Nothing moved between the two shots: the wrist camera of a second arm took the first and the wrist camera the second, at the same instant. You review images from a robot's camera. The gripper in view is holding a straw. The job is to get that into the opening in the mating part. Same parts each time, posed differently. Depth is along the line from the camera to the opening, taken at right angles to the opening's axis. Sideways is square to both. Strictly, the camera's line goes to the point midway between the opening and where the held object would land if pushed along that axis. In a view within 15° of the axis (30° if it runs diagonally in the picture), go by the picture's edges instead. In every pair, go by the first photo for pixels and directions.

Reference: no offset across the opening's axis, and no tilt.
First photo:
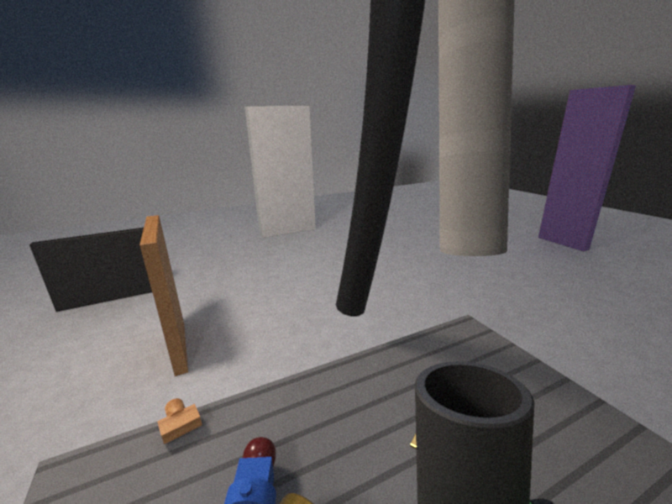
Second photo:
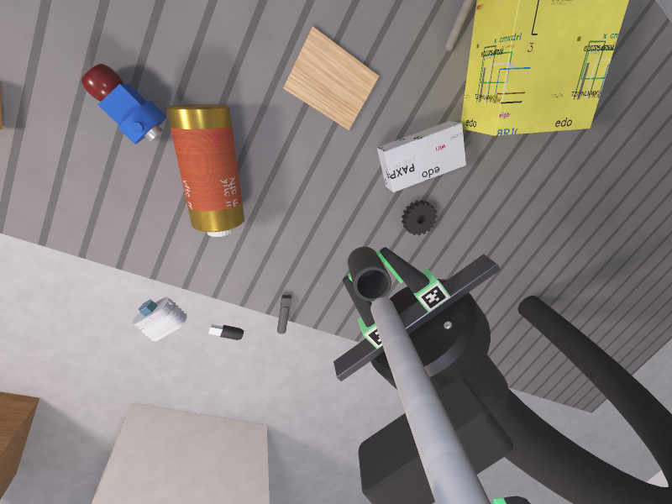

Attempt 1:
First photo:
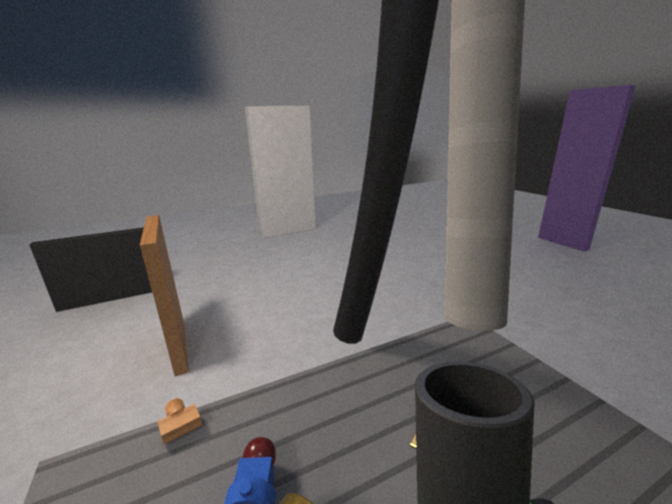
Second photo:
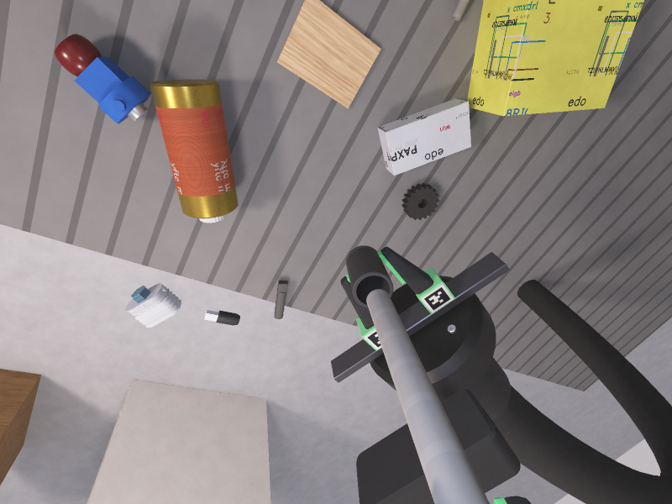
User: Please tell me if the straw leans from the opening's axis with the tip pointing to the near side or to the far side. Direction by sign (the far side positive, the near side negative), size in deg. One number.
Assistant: -1

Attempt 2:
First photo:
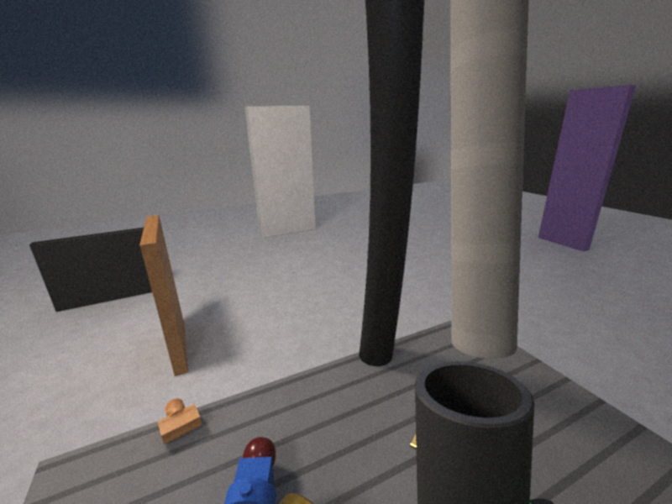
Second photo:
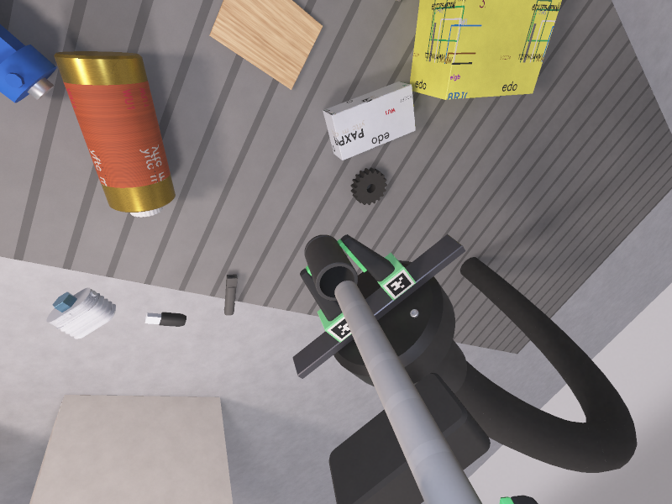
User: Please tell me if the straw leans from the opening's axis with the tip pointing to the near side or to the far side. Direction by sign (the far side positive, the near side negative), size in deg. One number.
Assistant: 0

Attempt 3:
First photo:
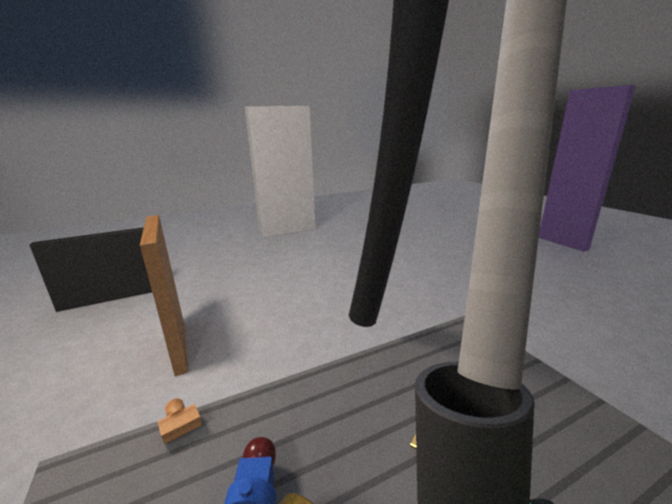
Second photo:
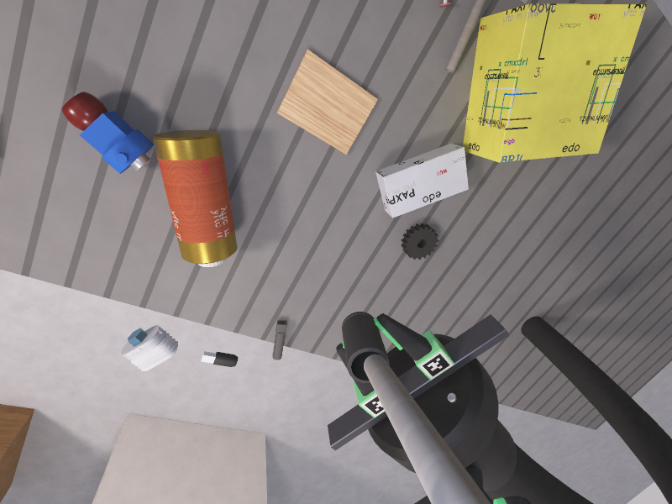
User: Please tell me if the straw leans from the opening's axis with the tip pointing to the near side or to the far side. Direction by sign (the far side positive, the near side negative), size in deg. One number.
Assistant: -18

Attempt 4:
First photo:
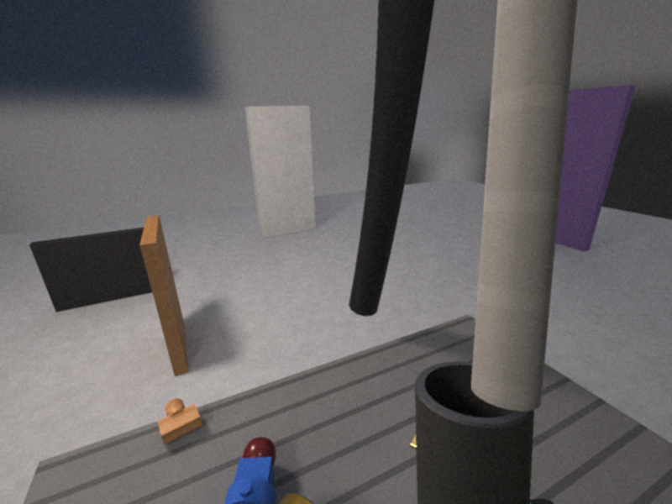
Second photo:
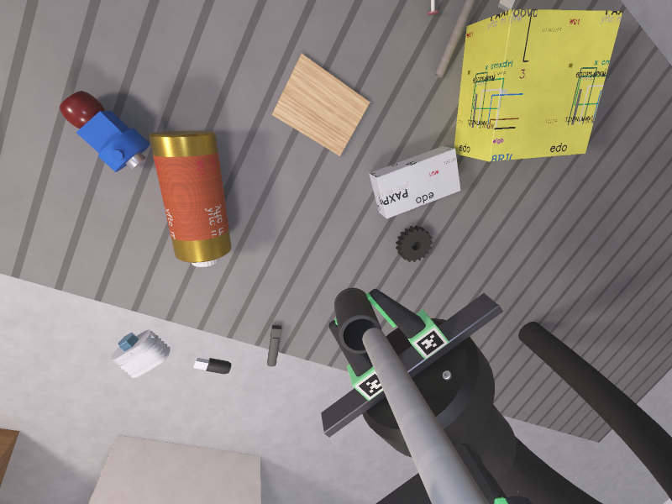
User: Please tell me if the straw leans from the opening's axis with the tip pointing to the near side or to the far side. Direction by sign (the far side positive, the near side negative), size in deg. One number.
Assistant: -6
